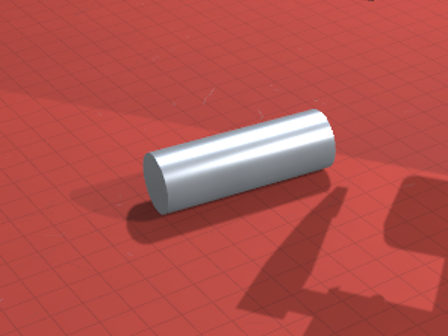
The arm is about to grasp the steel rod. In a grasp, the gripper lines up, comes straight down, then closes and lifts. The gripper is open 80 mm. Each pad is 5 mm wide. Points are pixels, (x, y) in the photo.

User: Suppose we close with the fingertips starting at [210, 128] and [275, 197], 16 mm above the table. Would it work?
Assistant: Yes.
